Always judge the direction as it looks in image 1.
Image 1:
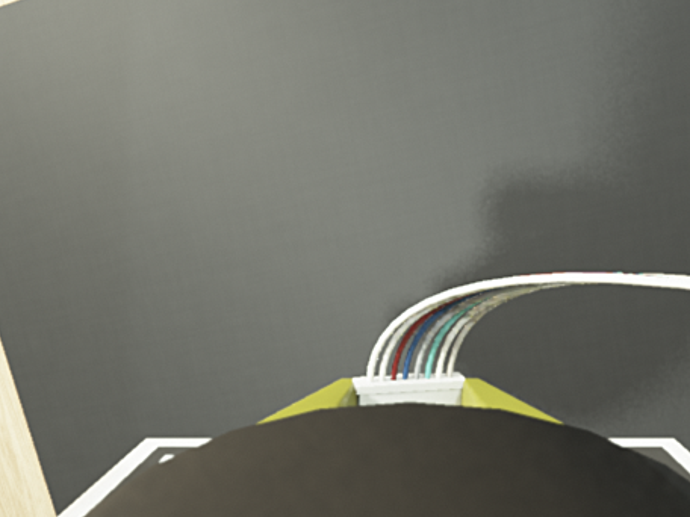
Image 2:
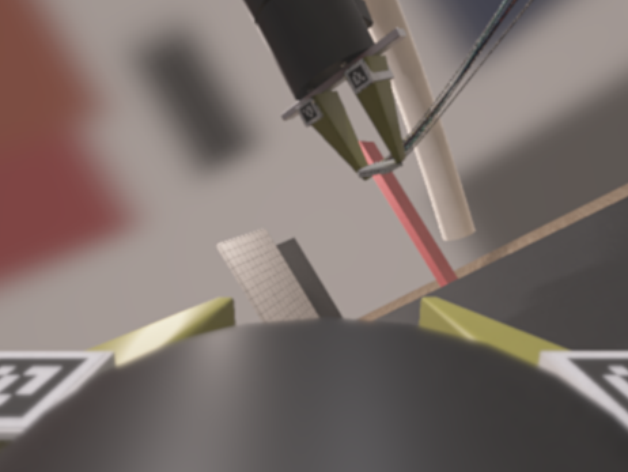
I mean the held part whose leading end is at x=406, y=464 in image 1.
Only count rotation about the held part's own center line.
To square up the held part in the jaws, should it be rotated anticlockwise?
no

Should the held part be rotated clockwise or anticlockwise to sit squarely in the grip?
clockwise
